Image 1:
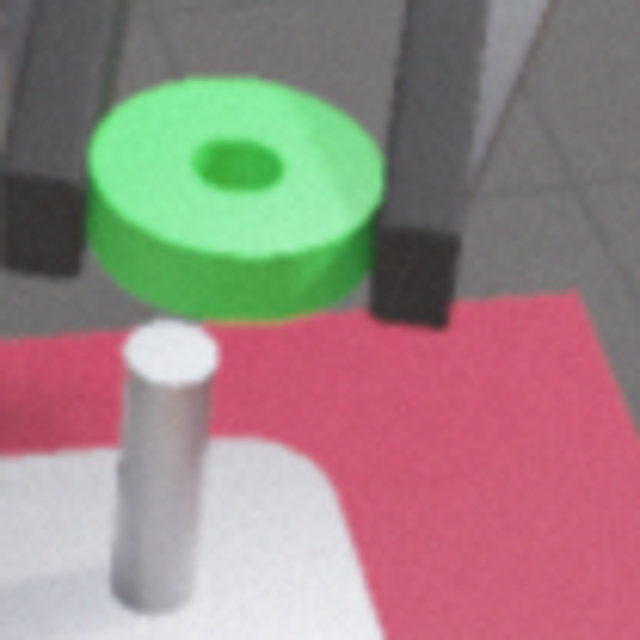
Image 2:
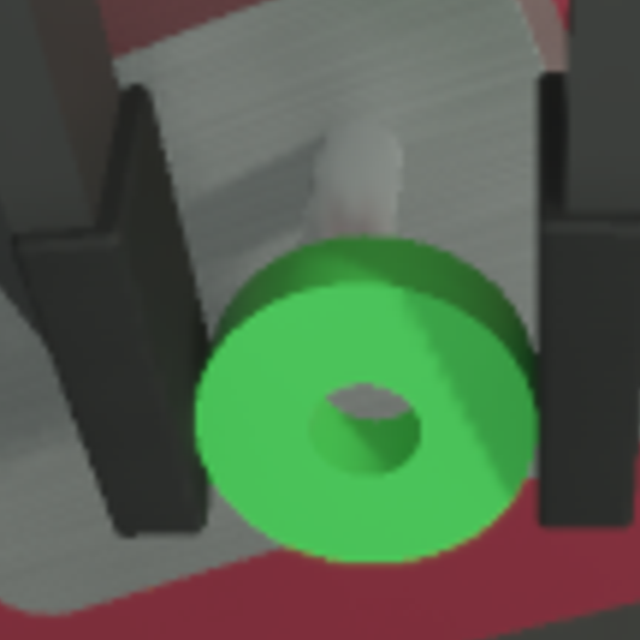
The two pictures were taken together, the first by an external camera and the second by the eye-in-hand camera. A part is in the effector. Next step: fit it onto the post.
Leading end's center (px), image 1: [230, 236]
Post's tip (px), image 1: [171, 352]
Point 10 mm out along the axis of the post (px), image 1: [179, 260]
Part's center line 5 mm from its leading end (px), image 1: [235, 187]
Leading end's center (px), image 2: [372, 375]
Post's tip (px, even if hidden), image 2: [334, 316]
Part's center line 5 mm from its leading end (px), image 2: [367, 413]
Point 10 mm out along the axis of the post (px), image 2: [322, 389]
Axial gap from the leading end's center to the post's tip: 11.4 mm
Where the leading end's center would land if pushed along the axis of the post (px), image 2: [382, 291]
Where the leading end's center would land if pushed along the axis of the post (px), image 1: [221, 341]
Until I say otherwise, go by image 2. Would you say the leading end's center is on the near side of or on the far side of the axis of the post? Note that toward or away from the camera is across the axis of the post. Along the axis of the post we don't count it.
Near side
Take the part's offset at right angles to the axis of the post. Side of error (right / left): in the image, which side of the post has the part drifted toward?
Right
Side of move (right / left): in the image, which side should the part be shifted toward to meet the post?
Left
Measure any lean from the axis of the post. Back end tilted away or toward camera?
toward
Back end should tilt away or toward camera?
away
